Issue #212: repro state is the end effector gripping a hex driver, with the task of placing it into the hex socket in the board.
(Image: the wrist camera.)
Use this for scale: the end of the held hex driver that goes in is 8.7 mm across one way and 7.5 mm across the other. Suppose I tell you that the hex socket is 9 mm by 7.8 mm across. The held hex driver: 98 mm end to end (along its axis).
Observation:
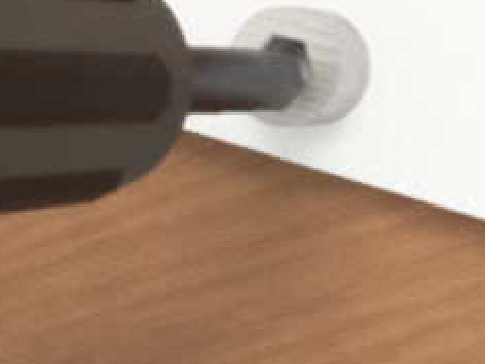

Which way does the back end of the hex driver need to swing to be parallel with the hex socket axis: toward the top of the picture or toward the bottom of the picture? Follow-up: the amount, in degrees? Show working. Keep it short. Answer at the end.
Leading end at [277, 80]
50 mm back along its center line: [76, 78]
If it were straight, that would be at [76, 78]
The difference has a component of 0.0 px toward the top of the picture
At about 9.25 px/mm, that's 0.0 / 9.25 = 0.0 mm
Its back end leans asin(0.0 / 50) = 0° that way
Answer: 0°

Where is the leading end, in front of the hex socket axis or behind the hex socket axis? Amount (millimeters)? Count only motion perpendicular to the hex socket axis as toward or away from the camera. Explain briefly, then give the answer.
Leading end at [277, 80], hex socket at [281, 66]
Gap along the axis ≈ 6.0 mm
Pushed straight in, it lands at [296, 80]
Its miss has a component of 14.9 px toward the viewer
Scale that way ≈ 6.65 px/mm
Offset = 14.9 / 6.65 = 2.2 mm
Answer: 2.2 mm in front

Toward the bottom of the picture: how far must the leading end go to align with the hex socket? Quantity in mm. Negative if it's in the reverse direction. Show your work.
Leading end at [277, 80], hex socket at [281, 66]
Gap along the axis ≈ 6.0 mm
Pushed straight in, it lands at [296, 80]
Its miss has a component of 14.2 px toward the bottom of the picture
Scale that way ≈ 7.13 px/mm
Offset = 14.2 / 7.13 = 2.0 mm
Answer: -2.0
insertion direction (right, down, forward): [0.61, 0.02, 0.79]
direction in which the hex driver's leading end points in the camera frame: [0.61, 0.02, 0.79]
